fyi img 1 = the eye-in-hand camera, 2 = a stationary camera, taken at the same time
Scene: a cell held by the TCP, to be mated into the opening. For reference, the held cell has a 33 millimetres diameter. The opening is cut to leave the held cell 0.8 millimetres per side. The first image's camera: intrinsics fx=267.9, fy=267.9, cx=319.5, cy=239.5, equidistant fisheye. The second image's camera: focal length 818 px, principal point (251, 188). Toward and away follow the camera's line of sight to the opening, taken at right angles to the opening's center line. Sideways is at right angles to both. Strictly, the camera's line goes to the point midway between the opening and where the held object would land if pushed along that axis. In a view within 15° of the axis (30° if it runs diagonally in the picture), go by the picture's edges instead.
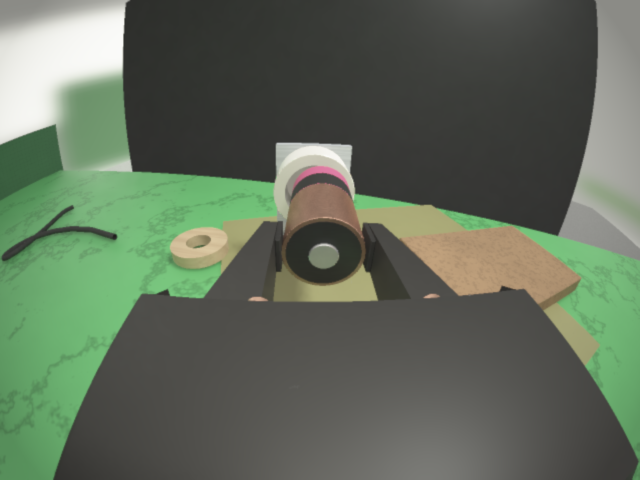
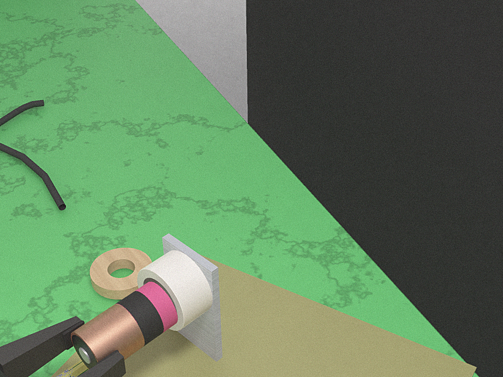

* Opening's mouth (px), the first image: (314, 193)
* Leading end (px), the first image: (320, 192)
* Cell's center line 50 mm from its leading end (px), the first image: (323, 239)
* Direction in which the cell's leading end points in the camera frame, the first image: [-0.01, -0.55, 0.84]
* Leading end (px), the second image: (162, 302)
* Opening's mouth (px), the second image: (159, 300)
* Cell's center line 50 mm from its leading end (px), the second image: (100, 345)
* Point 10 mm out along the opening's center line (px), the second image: (148, 308)
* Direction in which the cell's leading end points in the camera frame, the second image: [0.73, -0.46, 0.51]
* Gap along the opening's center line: 1.1 mm
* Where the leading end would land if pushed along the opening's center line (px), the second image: (163, 301)
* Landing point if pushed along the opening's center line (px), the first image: (320, 192)

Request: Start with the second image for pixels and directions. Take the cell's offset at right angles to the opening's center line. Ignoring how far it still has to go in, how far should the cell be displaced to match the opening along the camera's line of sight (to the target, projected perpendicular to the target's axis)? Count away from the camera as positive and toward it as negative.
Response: +3.4 mm

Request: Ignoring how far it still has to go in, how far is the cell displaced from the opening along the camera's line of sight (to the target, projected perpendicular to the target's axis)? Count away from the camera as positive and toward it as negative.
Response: -3.4 mm

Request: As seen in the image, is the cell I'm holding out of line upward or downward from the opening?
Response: downward

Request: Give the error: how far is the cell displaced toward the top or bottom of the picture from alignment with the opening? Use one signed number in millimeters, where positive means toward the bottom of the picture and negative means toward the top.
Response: +2.2 mm

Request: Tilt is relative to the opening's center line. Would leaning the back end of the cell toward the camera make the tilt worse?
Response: No

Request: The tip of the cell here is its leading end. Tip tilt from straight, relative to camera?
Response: 3.7° toward the camera.

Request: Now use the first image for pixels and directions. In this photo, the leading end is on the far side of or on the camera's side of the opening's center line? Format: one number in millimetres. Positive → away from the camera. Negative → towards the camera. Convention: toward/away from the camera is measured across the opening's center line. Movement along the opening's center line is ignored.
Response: -0.5
